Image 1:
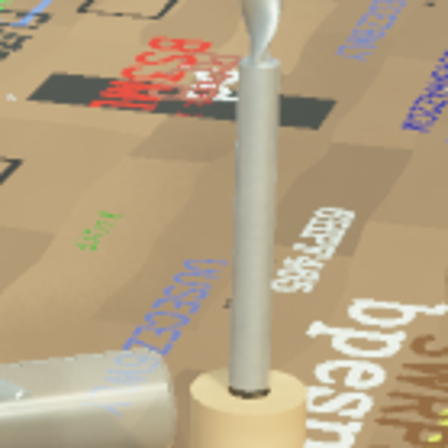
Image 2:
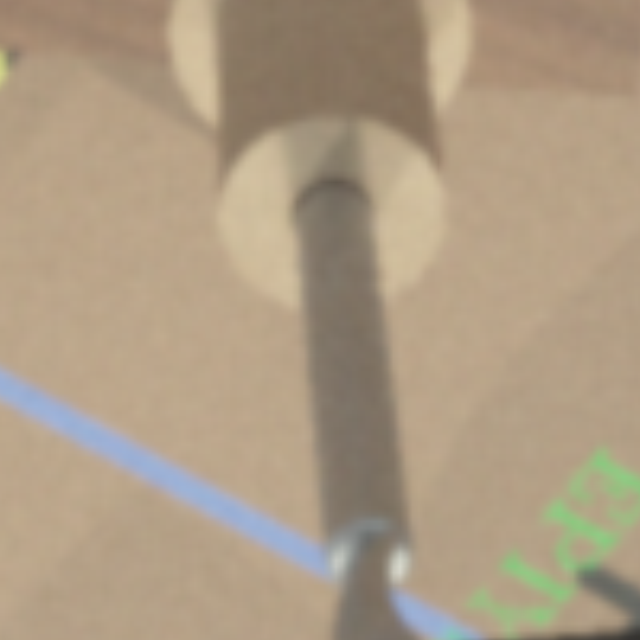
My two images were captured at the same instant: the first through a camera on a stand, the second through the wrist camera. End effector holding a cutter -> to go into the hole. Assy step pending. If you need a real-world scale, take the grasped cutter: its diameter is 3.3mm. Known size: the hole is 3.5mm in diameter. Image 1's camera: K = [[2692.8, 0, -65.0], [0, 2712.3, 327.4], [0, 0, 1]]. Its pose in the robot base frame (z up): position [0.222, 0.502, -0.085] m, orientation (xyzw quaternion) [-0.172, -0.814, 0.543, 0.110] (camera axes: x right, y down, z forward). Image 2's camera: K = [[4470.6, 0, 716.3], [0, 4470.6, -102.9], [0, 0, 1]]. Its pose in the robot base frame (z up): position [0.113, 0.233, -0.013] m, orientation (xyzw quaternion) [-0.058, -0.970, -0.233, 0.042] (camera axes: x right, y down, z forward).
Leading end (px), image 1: [248, 387]
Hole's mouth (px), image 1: [249, 390]
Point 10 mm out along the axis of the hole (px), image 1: [253, 274]
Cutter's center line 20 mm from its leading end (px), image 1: [256, 147]
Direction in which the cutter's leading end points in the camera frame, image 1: [0.01, 0.94, 0.33]
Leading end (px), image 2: [333, 216]
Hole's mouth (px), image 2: [332, 215]
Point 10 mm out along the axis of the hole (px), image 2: [340, 344]
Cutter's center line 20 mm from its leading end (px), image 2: [359, 462]
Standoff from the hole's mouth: 0.2 mm
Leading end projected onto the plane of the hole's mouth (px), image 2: [333, 213]
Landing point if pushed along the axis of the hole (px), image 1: [248, 389]

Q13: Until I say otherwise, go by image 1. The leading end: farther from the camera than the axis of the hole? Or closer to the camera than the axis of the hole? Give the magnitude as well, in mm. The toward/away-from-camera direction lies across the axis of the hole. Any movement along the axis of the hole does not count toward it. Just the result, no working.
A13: 0.1 mm farther

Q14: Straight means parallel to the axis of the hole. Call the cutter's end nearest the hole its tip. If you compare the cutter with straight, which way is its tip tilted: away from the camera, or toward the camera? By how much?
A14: Toward the camera, 3 degrees

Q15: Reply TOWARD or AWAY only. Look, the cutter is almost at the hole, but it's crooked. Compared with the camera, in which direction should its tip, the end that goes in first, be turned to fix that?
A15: AWAY
